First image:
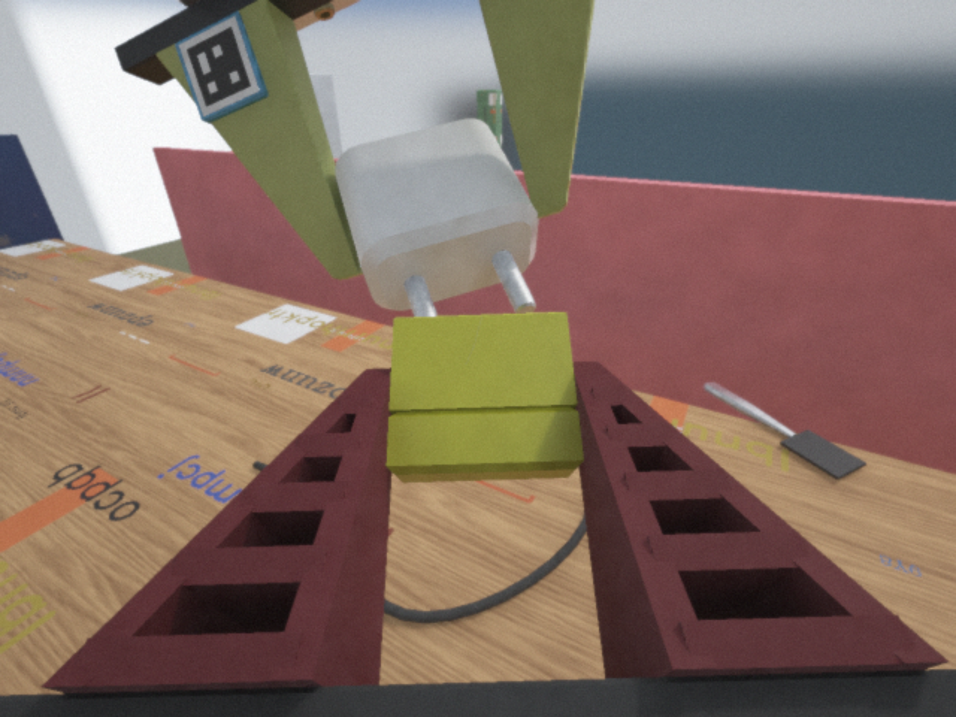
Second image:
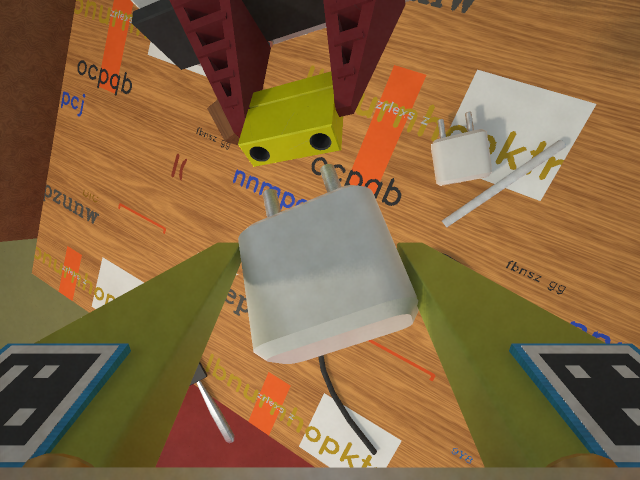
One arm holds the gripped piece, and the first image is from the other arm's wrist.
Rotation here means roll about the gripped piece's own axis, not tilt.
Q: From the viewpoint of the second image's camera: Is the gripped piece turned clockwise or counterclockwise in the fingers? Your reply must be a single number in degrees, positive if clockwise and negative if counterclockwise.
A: -18.5
